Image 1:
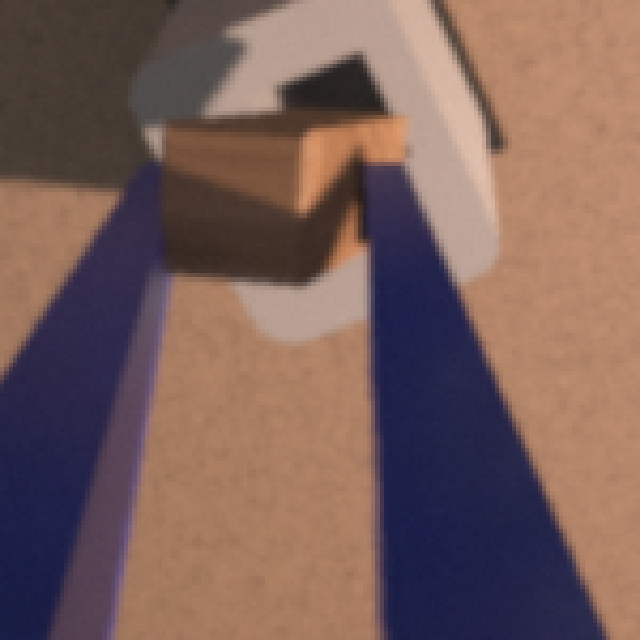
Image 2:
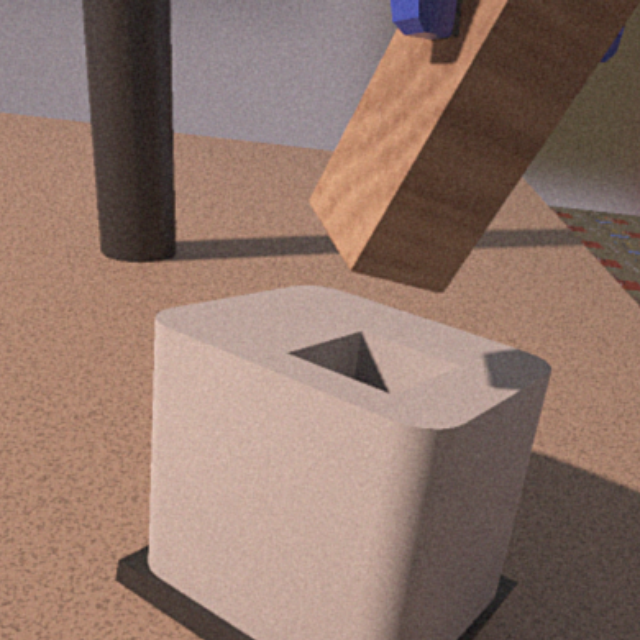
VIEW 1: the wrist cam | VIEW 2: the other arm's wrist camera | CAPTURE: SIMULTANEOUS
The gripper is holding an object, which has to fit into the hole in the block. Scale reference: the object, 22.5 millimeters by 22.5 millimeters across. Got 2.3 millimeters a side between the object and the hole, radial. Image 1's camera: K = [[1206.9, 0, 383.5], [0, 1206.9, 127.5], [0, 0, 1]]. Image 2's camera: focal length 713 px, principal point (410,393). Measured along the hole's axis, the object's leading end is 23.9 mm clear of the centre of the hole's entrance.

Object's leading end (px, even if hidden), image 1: (350,168)
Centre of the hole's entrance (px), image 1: (331,127)
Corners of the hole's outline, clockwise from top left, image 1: (248,98), (361,50), (412,155), (302,199)
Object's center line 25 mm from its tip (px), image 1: (315,178)
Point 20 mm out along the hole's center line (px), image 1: (325,167)
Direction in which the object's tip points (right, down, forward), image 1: [0.22, -0.04, 0.97]
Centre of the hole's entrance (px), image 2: (375,359)
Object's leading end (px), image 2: (374,250)
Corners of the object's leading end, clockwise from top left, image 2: (312,208), (393,233), (435,292), (350,271)
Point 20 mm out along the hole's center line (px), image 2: (389,268)
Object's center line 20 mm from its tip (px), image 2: (426,162)
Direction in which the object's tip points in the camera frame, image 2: [-0.50, 0.71, 0.49]
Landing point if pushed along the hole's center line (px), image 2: (358,364)
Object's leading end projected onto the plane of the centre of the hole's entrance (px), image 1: (355,120)
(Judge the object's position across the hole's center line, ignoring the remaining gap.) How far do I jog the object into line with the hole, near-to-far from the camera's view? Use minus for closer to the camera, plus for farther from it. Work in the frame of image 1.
+2.4 mm
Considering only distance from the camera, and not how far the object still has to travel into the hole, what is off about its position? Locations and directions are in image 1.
It is too close to the camera
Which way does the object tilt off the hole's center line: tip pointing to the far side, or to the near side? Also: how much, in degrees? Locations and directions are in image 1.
20 degrees to the far side
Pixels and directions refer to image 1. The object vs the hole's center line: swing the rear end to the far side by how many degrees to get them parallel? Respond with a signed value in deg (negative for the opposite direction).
+20
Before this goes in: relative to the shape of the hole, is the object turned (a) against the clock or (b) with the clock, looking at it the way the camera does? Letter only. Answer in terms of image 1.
b
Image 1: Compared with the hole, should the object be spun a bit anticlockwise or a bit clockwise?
anticlockwise
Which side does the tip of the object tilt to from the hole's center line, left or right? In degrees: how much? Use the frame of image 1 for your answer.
14 degrees right
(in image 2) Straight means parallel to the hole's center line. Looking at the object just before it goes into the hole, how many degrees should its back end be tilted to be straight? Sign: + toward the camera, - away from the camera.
-12°
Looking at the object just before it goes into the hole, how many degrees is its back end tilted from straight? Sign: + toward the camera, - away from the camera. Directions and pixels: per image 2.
+12°
